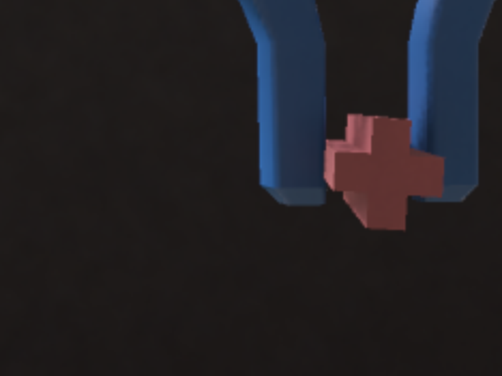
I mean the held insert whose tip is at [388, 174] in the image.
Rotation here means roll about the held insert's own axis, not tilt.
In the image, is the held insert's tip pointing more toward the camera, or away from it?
toward

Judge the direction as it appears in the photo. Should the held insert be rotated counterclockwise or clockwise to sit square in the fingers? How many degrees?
counterclockwise, 4°

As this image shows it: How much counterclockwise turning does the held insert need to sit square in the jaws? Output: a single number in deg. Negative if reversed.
4

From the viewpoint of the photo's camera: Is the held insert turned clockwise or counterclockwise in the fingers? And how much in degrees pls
clockwise, 4°
